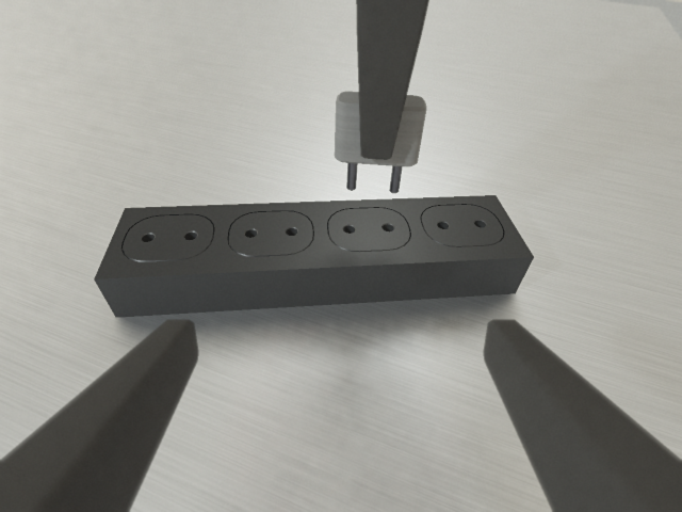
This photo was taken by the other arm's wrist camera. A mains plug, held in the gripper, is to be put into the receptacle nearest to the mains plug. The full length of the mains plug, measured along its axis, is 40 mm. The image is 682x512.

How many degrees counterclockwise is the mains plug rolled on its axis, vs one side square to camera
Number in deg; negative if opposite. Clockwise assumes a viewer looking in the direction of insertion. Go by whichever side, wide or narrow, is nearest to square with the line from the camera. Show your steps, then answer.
Across its tip, its midline runs from (346, 188) to (398, 192)
Square to the camera, that would run from (346, 187) to (398, 192)
So it's rolled about 2° counterclockwise
Answer: +2
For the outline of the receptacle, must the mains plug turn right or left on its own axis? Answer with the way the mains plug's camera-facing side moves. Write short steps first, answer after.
Across its tip, its midline runs from (346, 188) to (398, 192)
Matched to the receptacle, that would run from (346, 190) to (398, 189)
So it's rolled about 10° left
Answer: Right
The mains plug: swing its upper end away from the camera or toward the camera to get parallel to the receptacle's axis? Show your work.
Tip at (372, 190)
10 mm back along its center line: (374, 169)
If it were straight, that would be at (374, 170)
The difference has a component of 1.0 px away from the camera
At about 1.28 px/mm, that's 1.0 / 1.28 = 0.8 mm
Its upper end leans asin(0.8 / 10) = 5° that way, so its tip points toward the camera
Answer: Toward
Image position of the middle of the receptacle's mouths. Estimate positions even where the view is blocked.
(368, 228)
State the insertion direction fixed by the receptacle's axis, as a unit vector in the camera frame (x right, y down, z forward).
[-0.04, 0.71, 0.70]
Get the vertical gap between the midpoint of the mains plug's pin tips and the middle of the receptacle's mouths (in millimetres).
22.2 mm
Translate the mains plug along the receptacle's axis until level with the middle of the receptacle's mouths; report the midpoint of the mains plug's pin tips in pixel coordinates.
(368, 228)
